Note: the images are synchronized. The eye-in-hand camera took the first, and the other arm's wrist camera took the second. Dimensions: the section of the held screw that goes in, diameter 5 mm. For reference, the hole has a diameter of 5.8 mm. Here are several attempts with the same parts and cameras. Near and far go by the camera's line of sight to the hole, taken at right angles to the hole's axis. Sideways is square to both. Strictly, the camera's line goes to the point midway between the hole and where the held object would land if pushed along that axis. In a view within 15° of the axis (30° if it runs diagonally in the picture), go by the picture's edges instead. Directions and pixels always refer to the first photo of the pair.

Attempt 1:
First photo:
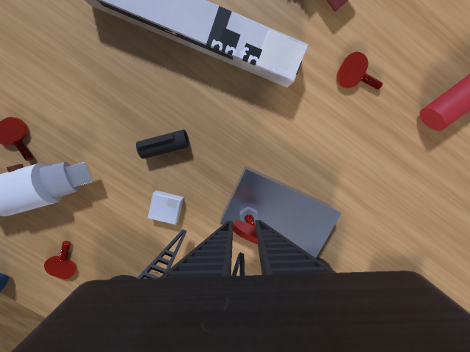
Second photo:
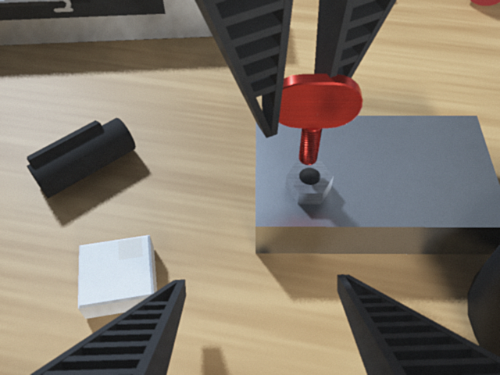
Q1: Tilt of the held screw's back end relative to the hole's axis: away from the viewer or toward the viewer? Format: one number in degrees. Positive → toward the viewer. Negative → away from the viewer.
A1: 0.0
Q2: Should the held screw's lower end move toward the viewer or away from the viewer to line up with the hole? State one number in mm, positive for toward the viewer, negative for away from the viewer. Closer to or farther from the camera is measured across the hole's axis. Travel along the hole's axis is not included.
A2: -2.1
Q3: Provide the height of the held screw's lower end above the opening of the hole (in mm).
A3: 5.2 mm

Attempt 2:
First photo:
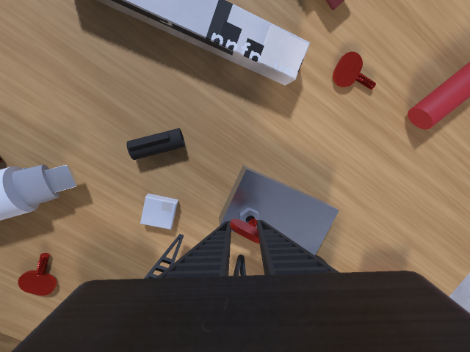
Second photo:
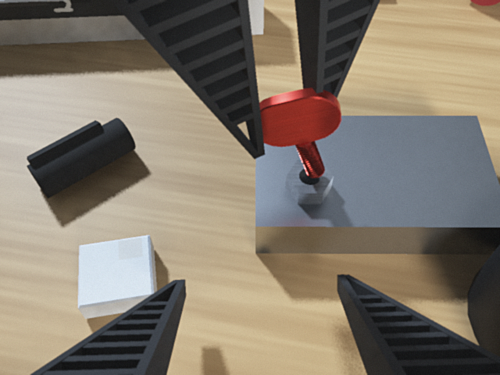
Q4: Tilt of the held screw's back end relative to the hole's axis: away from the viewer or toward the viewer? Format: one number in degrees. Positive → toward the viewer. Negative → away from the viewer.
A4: 15.2
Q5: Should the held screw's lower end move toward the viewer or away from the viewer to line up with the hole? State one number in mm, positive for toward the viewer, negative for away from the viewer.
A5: 1.1
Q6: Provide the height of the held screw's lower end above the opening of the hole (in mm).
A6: 2.3 mm
